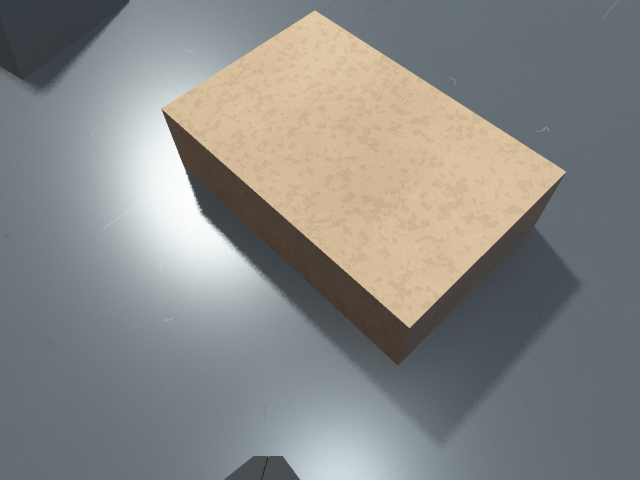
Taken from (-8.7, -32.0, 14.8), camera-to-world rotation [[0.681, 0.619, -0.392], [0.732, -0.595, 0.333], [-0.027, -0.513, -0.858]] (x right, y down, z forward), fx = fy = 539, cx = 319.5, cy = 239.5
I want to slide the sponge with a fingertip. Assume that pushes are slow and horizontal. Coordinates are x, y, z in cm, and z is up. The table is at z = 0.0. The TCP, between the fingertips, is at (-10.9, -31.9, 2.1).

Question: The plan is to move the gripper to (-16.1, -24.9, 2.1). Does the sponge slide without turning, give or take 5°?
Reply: Yes.

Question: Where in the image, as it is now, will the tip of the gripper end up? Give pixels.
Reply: (336, 163)

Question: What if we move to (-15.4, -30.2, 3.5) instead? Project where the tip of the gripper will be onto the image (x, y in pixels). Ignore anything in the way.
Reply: (194, 266)
